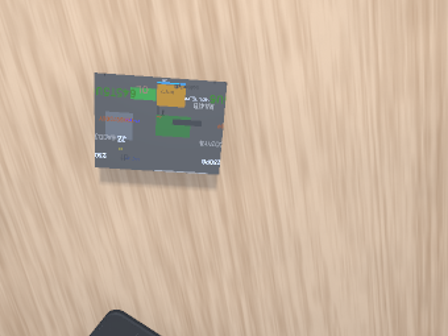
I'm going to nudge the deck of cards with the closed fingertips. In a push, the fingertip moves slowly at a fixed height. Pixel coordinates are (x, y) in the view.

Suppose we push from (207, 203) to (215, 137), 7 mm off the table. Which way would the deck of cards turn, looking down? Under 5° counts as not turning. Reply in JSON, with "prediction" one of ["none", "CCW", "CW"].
{"prediction": "CCW"}
